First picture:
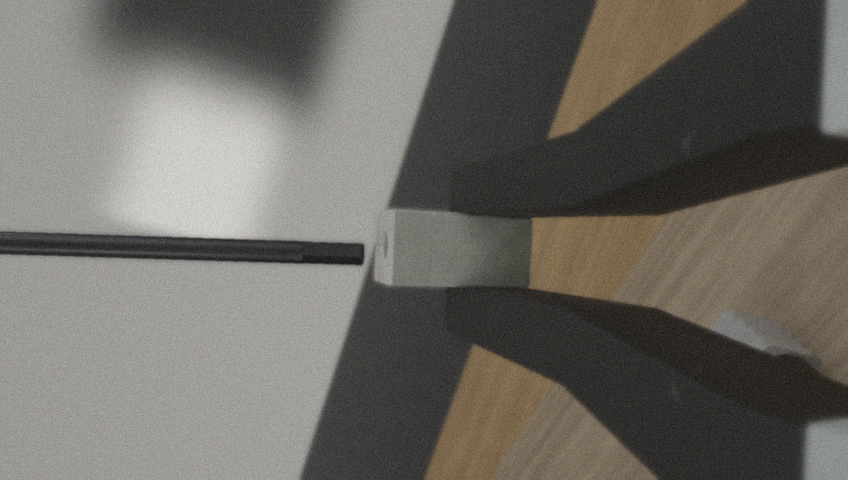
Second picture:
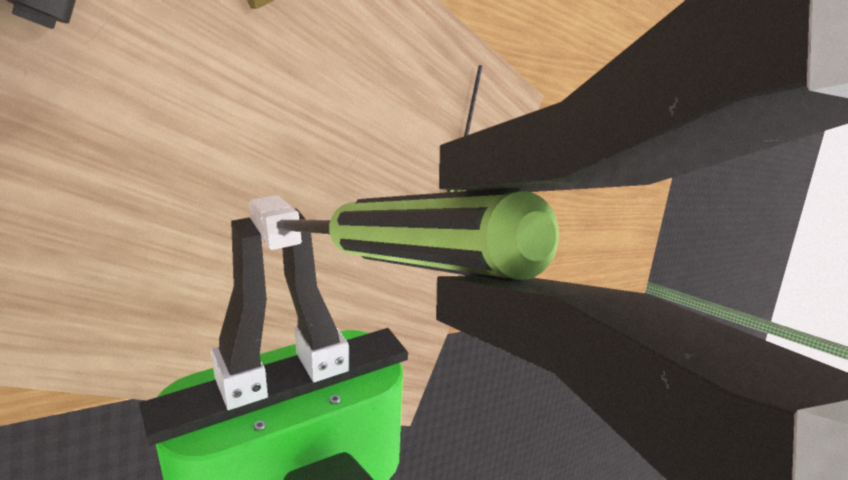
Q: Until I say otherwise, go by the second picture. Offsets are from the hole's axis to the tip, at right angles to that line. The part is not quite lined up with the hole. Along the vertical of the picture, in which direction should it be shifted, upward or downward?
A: Downward

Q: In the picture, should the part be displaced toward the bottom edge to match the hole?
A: Yes

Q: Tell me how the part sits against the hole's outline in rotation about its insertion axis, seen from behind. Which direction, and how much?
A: Clockwise, 12 degrees

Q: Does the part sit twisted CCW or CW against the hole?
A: It sits twisted 12° CW.

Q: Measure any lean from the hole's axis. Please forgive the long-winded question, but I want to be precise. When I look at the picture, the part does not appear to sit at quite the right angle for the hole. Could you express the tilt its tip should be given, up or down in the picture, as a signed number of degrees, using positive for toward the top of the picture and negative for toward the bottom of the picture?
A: +17°

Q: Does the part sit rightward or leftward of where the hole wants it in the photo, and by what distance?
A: Leftward, 2 mm

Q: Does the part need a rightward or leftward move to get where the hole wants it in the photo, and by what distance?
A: Rightward, 2 mm

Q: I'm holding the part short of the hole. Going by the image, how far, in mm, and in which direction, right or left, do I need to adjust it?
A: 2 mm, right
